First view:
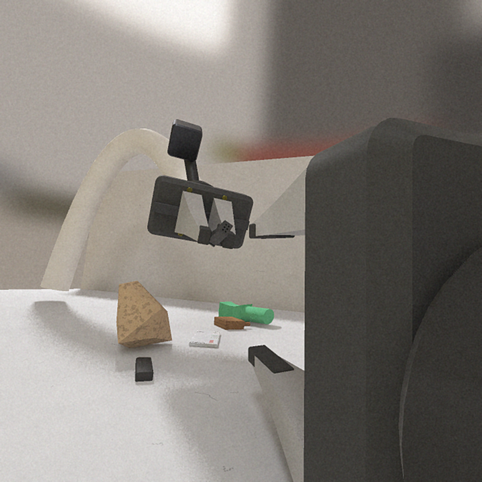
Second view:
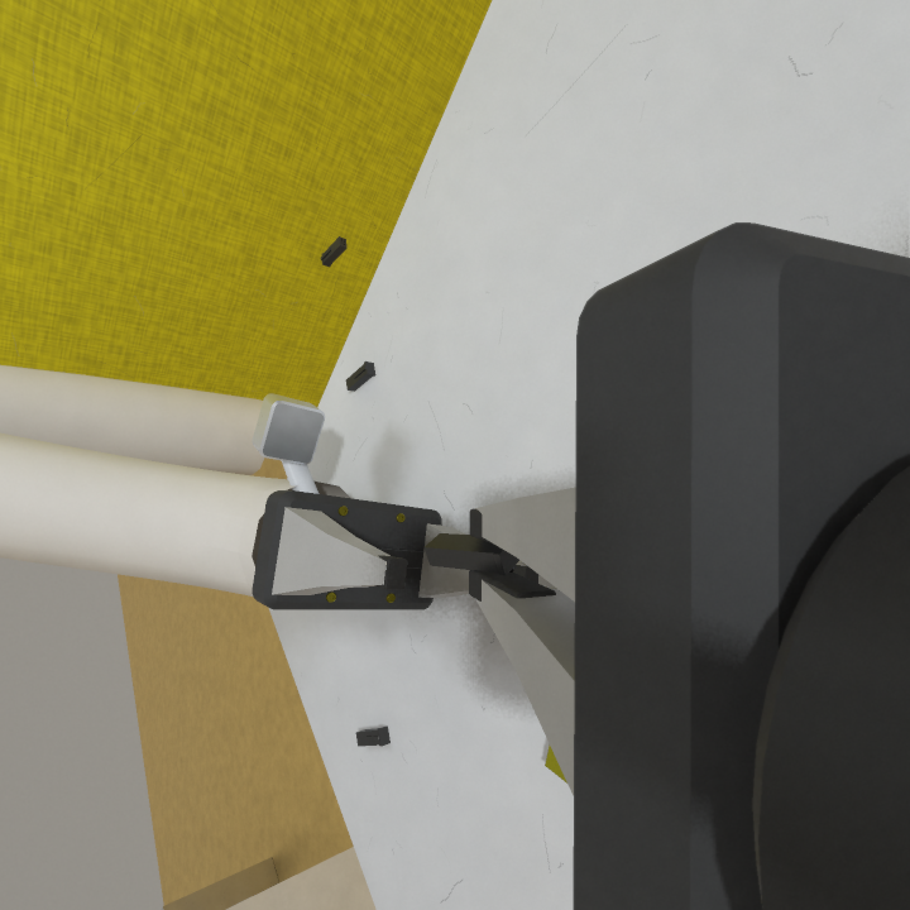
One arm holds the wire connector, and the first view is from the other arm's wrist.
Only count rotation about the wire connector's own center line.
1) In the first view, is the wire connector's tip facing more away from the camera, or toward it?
Toward

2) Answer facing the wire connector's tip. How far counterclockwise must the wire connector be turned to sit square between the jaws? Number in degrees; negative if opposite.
25

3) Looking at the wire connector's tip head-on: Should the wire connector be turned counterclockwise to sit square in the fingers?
Yes

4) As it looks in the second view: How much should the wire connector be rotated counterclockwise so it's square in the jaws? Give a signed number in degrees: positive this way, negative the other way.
-25
